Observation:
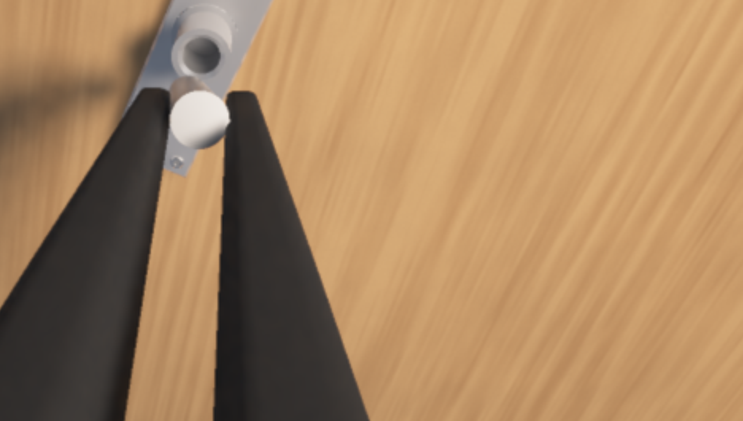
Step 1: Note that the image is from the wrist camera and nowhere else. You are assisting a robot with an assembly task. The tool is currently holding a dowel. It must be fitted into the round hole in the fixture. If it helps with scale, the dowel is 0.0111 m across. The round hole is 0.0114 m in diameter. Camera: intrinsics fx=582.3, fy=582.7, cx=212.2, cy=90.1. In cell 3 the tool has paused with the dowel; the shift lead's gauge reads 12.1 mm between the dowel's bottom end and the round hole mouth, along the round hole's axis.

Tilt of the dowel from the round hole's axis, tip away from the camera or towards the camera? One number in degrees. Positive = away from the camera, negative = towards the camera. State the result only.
19
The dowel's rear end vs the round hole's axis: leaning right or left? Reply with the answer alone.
Right
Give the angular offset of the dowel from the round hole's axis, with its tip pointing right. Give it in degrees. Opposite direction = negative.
-4
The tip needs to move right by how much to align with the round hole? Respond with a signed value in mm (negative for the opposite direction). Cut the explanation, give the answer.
2
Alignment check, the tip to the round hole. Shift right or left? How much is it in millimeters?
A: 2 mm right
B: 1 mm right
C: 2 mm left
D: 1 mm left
A
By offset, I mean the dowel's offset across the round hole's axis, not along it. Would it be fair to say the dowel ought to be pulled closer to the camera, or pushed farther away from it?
pulled
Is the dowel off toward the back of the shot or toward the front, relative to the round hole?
Toward the back
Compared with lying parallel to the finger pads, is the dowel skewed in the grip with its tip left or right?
Left
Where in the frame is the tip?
(188, 95)
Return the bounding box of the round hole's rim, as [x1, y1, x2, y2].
[181, 38, 220, 75]
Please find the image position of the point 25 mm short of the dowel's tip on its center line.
(192, 105)
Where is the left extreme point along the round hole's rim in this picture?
(182, 54)
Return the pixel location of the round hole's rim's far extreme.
(198, 75)
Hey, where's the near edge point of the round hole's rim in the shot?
(204, 39)
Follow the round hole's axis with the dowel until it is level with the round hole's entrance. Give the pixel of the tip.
(191, 79)
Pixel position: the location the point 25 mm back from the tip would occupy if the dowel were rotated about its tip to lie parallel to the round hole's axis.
(180, 137)
